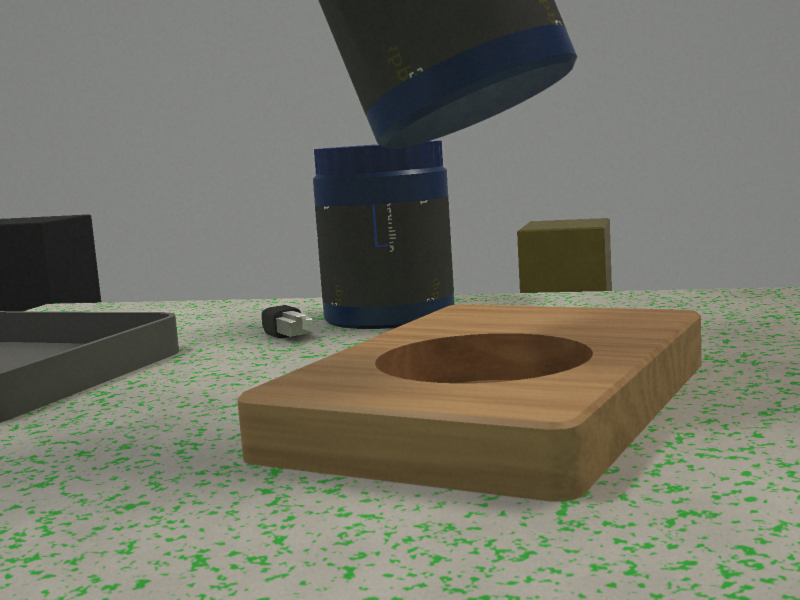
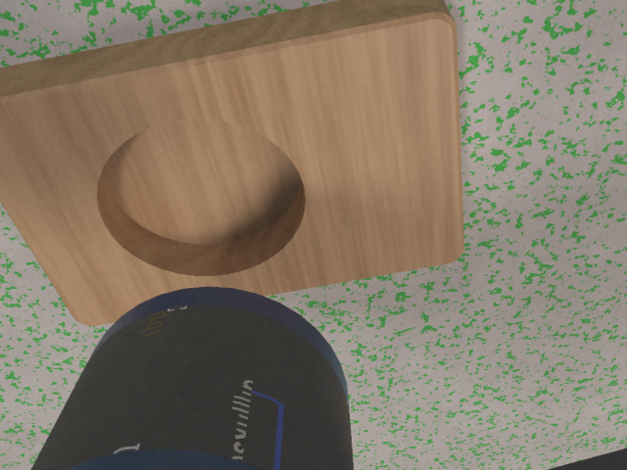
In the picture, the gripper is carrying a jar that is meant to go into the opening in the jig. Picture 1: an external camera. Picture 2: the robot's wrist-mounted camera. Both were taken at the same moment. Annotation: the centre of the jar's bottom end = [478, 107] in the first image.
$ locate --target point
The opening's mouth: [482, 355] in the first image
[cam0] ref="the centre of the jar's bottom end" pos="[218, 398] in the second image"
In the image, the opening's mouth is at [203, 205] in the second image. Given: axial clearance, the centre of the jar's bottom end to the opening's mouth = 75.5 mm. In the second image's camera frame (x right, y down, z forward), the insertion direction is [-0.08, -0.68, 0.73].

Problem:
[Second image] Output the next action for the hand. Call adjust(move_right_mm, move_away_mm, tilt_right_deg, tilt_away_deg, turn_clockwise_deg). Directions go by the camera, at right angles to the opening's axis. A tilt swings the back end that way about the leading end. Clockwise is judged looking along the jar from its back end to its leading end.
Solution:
adjust(-6.0, 1.5, 7, 20, 0)
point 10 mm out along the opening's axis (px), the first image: [481, 324]
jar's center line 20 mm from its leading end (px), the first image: [453, 46]
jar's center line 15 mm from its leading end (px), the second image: [210, 437]
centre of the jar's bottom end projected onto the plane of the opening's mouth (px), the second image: [221, 202]
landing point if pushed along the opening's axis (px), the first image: [491, 351]
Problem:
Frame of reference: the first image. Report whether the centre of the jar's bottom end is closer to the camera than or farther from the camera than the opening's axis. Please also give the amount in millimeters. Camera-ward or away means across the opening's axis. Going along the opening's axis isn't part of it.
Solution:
6 mm farther
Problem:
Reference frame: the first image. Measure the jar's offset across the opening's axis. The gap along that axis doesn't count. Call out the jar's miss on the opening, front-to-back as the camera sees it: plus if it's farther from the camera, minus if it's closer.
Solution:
+6 mm
